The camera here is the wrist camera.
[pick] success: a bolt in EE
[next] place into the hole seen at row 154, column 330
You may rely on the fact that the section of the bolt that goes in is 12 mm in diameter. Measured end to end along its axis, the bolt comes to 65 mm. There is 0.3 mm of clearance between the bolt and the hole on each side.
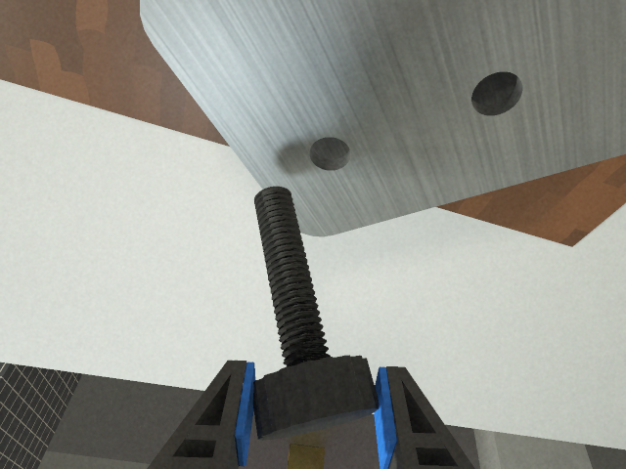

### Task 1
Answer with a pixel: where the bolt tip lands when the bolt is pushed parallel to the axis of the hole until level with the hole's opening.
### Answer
[277, 173]

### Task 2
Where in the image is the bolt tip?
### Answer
[272, 197]

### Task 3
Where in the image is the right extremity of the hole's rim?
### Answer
[350, 157]

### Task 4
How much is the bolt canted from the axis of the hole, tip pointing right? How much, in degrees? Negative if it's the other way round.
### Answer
-19

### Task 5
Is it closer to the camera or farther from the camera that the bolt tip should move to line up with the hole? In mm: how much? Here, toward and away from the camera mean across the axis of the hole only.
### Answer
closer, 11 mm

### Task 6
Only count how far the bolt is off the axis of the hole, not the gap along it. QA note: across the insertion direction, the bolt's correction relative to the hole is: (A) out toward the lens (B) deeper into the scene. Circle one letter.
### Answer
A

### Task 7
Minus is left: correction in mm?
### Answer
15 mm

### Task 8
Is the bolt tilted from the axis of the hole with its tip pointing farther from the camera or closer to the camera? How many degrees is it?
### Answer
closer, 11 degrees

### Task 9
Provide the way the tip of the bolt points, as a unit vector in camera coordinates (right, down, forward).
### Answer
[-0.22, -0.85, 0.49]

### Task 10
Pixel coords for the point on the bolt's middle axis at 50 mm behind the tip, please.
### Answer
[306, 360]
